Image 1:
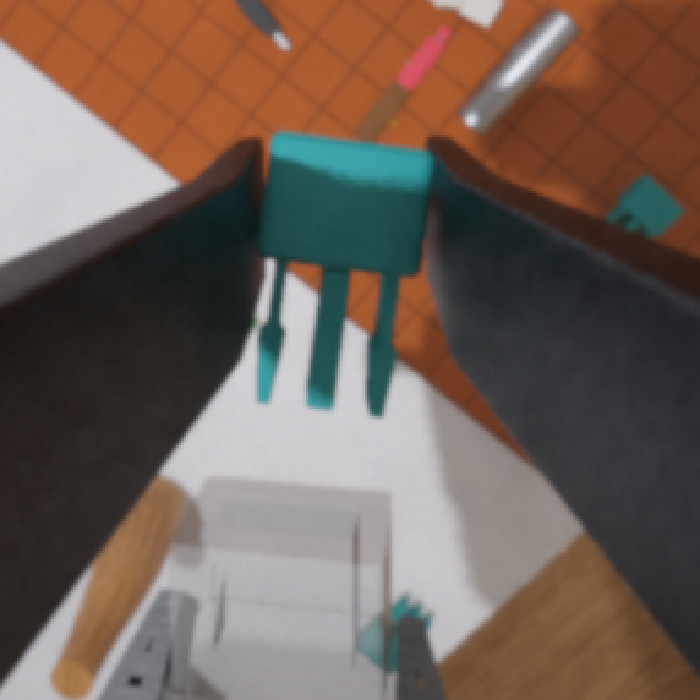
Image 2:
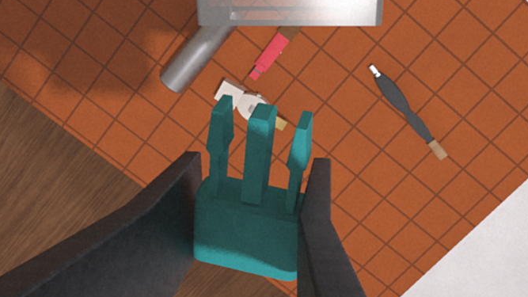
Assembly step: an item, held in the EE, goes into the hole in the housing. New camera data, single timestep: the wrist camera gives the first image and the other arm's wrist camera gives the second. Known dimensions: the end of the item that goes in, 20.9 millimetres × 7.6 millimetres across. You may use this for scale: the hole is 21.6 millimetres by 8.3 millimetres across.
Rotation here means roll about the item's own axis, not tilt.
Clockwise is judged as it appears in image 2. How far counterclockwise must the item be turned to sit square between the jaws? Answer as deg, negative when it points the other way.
3.7
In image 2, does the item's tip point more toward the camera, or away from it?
toward
